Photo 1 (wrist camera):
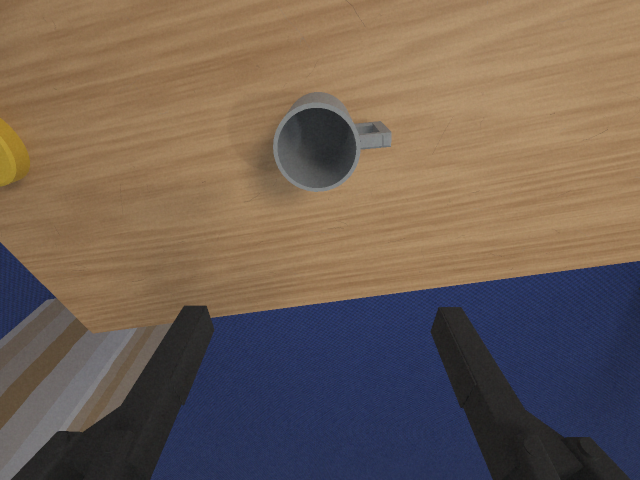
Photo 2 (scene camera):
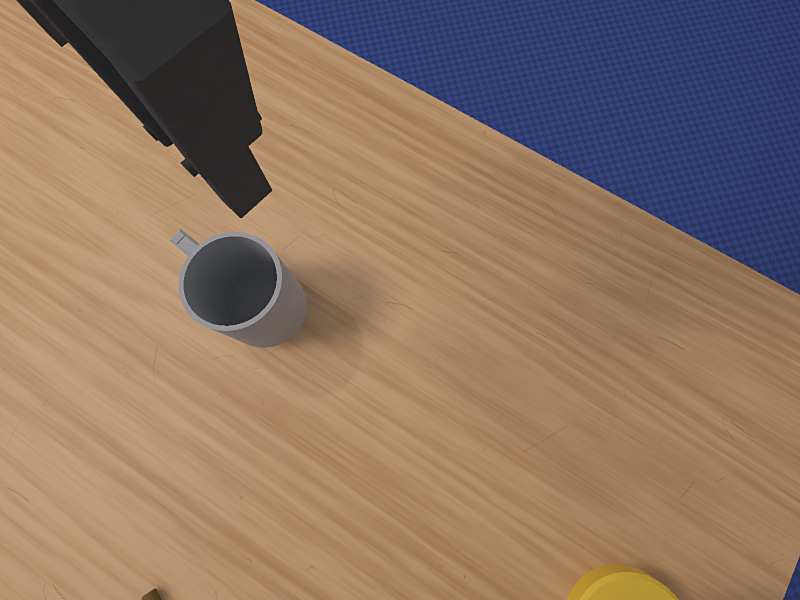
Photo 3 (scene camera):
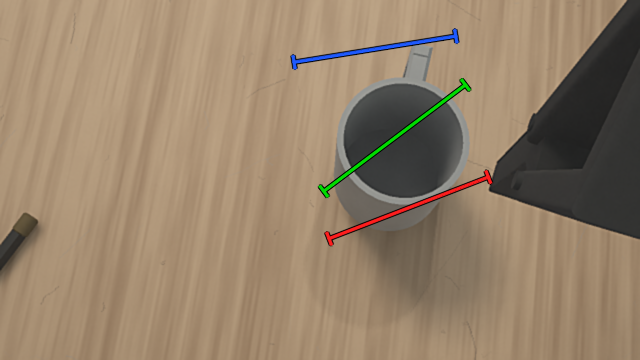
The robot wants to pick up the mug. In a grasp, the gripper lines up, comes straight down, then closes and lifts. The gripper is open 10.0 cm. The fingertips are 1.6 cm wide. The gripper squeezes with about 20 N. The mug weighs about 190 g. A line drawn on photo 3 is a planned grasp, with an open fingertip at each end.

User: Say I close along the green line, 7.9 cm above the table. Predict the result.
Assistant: It's held firmly, and lifts cleanly.

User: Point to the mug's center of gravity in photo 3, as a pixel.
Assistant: (395, 153)
